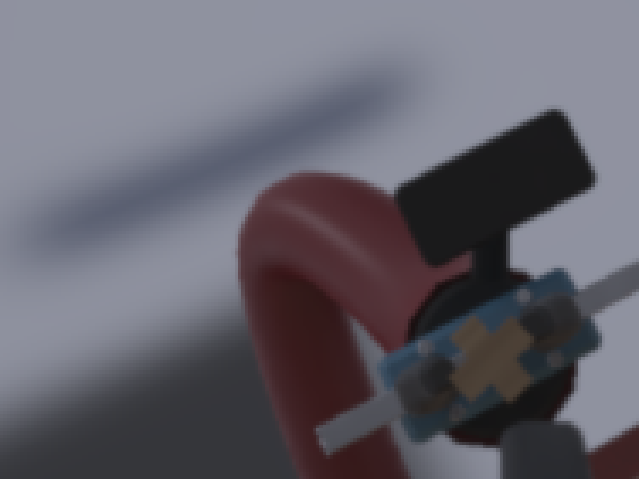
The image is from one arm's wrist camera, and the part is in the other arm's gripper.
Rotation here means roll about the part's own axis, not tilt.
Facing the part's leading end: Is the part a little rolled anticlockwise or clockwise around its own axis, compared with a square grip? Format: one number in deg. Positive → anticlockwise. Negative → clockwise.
+16

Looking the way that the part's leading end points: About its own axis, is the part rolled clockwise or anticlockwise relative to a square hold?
clockwise
